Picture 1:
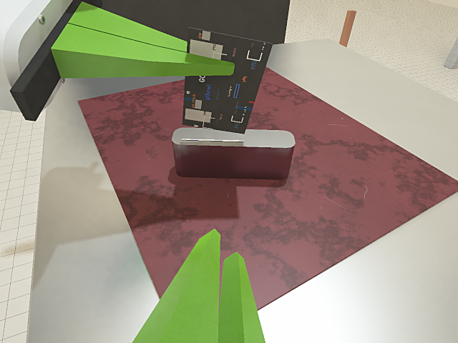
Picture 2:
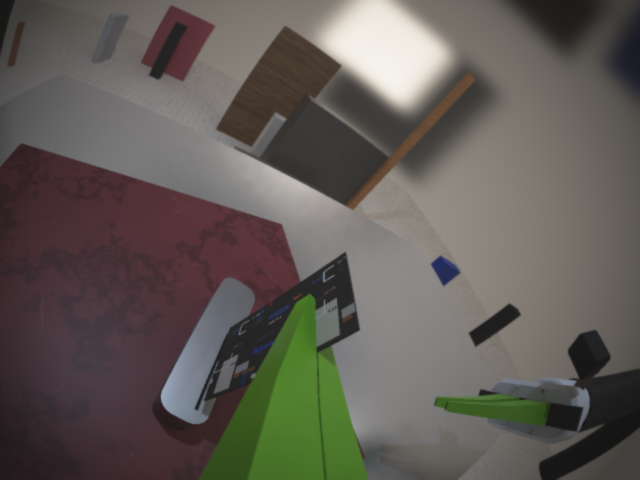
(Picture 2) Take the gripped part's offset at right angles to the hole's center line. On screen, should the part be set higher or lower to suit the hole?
lower

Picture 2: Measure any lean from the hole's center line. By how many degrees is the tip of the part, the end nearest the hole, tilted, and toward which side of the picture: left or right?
15° to the left

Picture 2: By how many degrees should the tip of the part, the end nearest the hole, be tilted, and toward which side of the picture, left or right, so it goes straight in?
15° to the right

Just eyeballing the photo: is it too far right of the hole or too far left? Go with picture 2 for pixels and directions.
It's too far left.

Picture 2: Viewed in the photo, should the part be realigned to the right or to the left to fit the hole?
Right

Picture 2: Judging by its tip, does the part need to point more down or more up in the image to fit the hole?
up

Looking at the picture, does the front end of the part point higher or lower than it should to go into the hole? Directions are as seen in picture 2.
lower

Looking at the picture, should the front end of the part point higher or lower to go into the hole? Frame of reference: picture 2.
higher
